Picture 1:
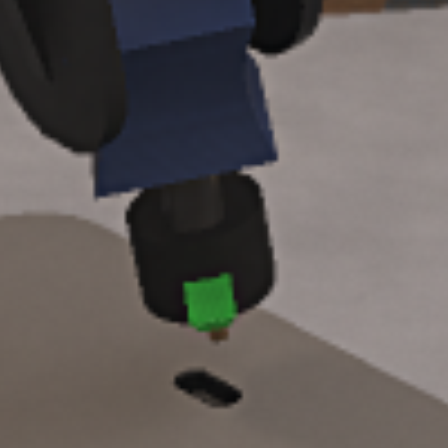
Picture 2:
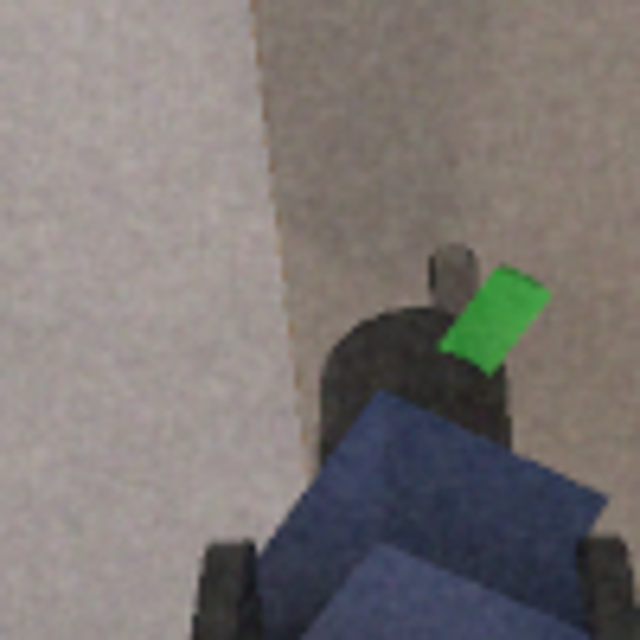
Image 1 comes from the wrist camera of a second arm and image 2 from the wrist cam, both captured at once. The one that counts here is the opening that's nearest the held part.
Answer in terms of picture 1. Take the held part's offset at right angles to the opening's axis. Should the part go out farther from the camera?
No
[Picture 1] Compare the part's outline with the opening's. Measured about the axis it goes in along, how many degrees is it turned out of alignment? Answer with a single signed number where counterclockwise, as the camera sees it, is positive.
-34.1 degrees
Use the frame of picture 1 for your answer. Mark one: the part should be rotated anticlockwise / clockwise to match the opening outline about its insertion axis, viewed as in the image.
anticlockwise
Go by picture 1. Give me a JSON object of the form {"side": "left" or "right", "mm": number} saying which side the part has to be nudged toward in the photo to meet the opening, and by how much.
{"side": "left", "mm": 2.5}
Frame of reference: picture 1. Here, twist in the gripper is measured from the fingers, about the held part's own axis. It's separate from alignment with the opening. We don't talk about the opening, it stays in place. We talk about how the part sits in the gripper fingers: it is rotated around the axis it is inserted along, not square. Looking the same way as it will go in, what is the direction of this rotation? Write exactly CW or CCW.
CW
